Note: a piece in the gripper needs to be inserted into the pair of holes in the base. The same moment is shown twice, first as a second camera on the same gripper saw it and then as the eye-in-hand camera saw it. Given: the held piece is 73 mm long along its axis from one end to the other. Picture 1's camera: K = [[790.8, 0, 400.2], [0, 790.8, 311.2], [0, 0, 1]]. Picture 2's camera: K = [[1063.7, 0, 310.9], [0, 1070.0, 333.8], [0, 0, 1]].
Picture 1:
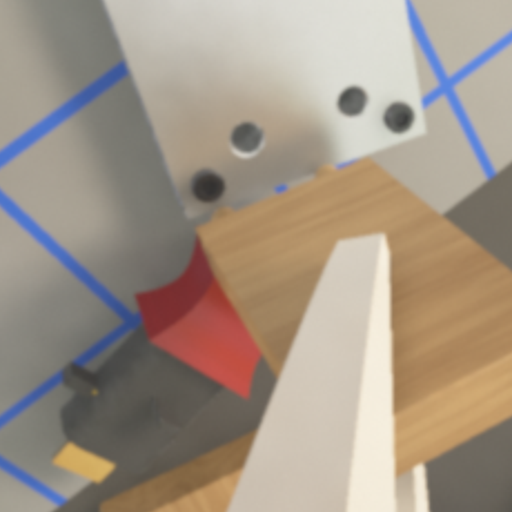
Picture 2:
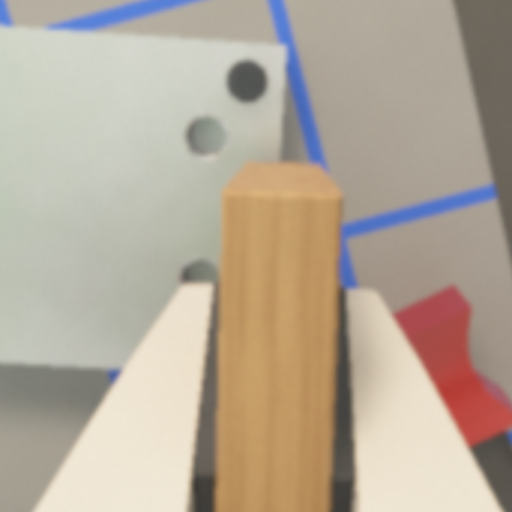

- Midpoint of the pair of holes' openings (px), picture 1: (301, 120)
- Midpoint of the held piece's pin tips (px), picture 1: (275, 196)
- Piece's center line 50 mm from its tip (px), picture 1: (387, 323)
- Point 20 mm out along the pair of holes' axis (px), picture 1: (338, 156)
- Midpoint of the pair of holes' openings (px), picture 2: (203, 209)
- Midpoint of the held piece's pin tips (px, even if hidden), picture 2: (280, 274)
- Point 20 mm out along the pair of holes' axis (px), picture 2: (191, 226)
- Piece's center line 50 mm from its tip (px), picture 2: (278, 339)
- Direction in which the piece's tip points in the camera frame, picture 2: [-0.02, -0.20, 0.98]
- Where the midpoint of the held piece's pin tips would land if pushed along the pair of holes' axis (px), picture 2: (280, 272)
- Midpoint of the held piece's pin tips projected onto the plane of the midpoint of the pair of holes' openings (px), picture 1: (273, 193)

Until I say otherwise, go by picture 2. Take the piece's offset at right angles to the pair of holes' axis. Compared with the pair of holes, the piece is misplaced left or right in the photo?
Right

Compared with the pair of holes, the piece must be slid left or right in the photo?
Left

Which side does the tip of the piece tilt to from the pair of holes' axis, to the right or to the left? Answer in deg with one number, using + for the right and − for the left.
0

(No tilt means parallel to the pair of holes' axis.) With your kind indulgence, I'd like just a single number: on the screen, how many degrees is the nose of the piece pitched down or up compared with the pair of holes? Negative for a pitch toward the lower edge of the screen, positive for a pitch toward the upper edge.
-2°

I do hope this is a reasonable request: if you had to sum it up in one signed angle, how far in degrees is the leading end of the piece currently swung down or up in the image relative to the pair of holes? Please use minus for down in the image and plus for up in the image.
-2°

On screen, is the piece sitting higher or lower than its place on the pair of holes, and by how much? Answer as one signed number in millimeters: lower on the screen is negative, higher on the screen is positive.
-9.9 mm

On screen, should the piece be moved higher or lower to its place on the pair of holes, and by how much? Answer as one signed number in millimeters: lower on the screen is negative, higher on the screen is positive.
+9.9 mm

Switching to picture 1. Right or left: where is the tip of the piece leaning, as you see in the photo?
left

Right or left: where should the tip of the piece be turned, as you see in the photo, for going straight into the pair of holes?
right
